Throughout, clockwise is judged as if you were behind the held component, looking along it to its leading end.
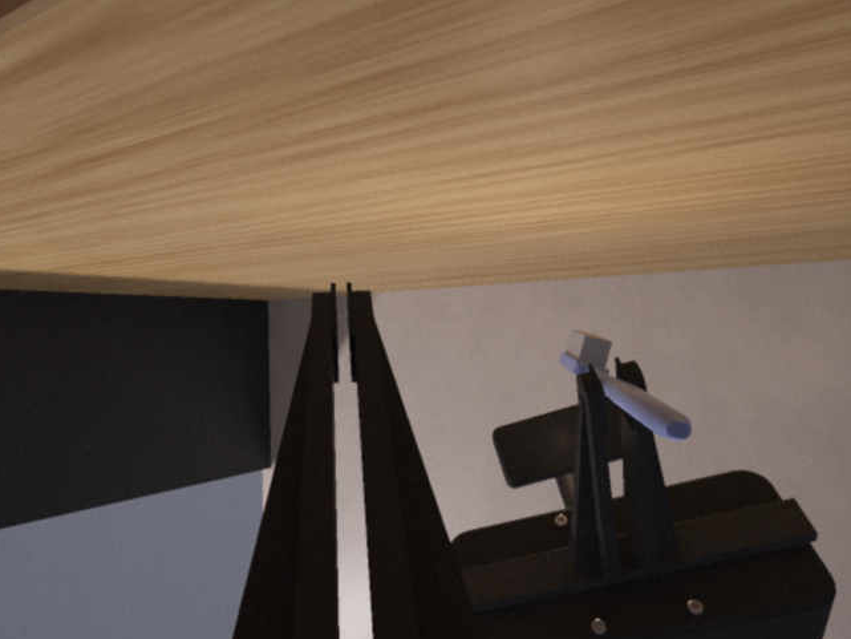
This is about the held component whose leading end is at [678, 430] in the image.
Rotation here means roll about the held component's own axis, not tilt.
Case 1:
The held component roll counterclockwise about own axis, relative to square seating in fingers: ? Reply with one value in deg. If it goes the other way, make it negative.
28.5
